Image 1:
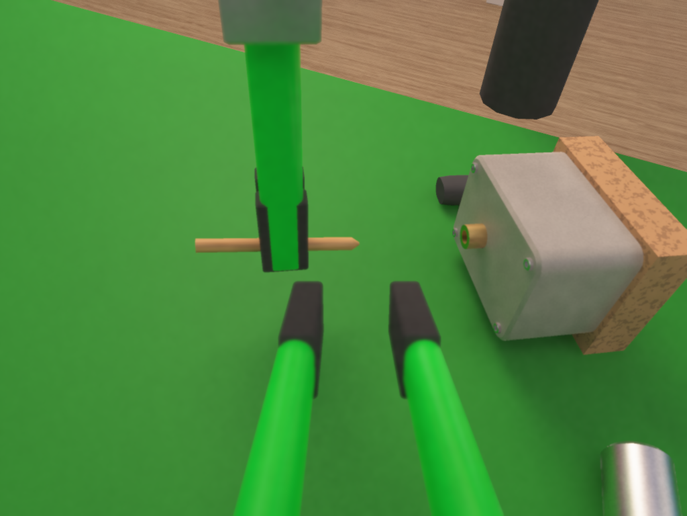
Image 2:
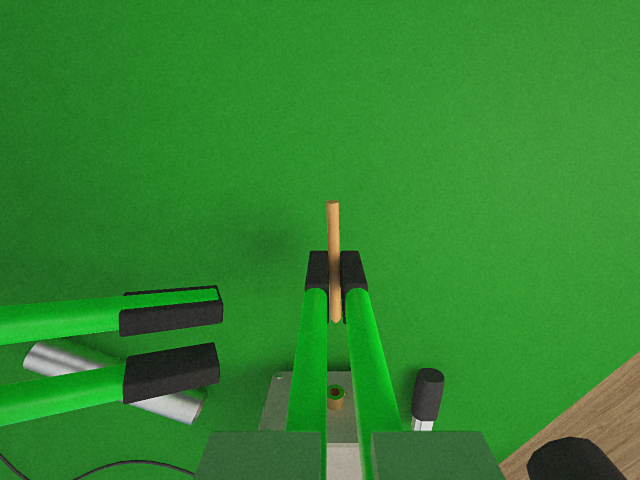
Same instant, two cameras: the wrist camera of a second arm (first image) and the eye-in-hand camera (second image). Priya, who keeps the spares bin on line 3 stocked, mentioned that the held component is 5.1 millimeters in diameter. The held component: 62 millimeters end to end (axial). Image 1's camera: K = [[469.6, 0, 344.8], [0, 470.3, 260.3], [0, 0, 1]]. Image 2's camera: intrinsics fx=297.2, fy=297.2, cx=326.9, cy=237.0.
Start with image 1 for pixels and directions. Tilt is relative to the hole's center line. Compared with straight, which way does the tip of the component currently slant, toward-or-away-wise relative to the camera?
Away from the camera
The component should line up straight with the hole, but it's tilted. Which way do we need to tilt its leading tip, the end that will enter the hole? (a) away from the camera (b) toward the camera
b
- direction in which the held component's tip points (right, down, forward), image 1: [0.97, -0.02, 0.24]
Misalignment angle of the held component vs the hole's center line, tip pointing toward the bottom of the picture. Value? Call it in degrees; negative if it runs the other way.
3
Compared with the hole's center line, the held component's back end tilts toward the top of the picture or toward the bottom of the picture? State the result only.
up
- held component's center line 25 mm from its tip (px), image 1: (296, 244)
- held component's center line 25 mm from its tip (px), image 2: (334, 279)
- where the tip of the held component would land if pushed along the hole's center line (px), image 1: (464, 236)
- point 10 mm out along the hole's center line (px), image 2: (335, 377)
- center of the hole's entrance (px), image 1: (464, 236)
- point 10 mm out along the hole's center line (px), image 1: (441, 238)
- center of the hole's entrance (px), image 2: (334, 391)
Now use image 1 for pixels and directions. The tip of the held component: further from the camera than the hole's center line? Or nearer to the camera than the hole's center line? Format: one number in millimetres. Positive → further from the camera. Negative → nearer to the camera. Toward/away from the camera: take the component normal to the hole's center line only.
0.1
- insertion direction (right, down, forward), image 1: [0.99, -0.07, 0.14]
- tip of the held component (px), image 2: (335, 322)
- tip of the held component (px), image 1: (358, 243)
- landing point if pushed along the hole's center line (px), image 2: (335, 391)
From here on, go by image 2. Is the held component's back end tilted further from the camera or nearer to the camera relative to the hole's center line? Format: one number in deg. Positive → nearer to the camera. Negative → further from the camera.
6
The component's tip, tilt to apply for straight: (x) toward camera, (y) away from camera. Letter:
x
